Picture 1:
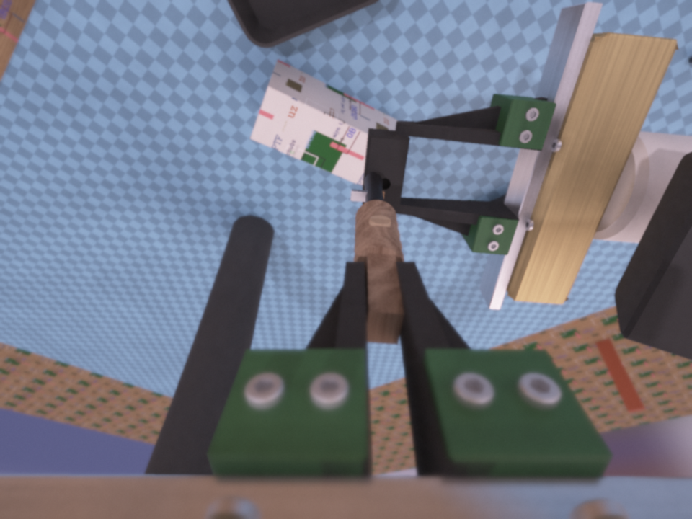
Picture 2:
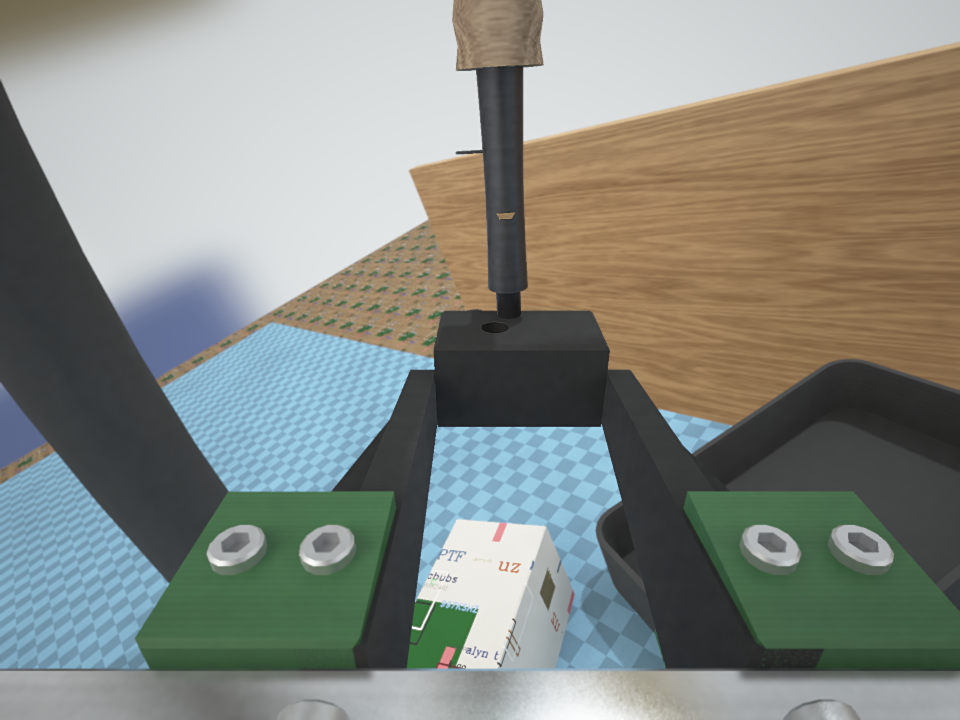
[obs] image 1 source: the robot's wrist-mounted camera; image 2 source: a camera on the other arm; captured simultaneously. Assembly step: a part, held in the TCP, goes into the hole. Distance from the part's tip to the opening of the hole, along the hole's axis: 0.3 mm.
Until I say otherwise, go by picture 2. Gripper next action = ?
Swing the part's rear end 3° right, pivoting on its tip. Shift the part 2.5 mm left and 5.3 mm to the near side. Then slide it straight in.
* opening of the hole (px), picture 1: (384, 184)
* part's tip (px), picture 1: (372, 176)
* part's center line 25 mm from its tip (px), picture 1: (374, 200)
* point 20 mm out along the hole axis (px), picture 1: (388, 200)
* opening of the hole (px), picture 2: (495, 327)
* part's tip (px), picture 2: (509, 314)
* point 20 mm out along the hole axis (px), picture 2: (495, 212)
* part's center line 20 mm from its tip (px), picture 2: (504, 203)
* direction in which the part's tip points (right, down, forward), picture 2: [0.05, 0.89, 0.46]
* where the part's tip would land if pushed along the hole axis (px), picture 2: (509, 315)
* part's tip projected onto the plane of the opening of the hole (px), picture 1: (372, 176)
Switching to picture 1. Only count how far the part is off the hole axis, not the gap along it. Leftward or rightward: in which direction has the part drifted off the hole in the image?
Leftward
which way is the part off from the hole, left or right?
left
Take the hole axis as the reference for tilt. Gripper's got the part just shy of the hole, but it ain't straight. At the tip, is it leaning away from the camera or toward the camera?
Toward
